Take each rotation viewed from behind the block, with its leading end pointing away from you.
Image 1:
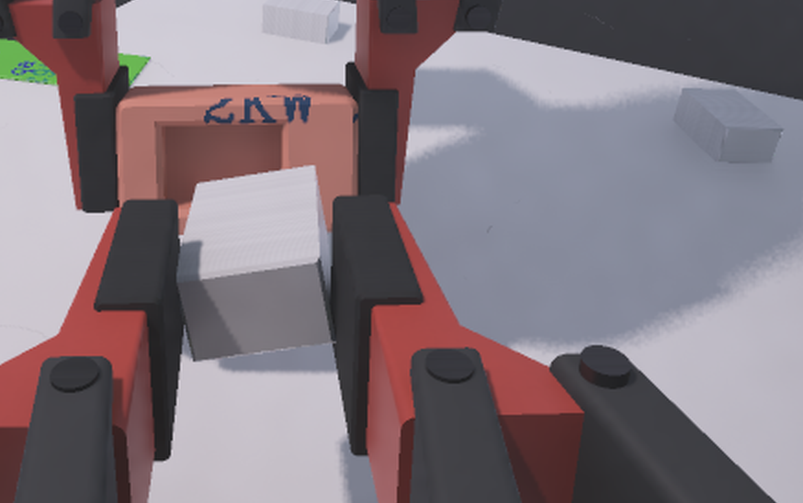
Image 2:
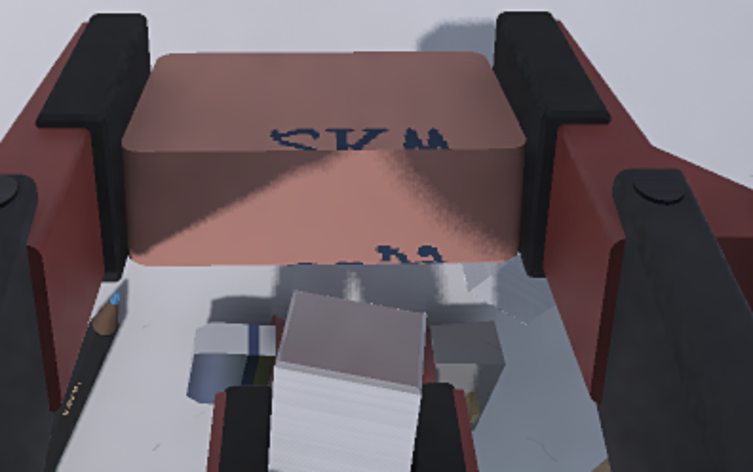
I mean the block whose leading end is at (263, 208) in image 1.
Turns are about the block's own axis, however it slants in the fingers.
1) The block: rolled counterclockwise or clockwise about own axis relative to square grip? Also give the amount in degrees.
counterclockwise, 10°
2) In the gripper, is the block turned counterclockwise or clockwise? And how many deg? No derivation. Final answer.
counterclockwise, 10°
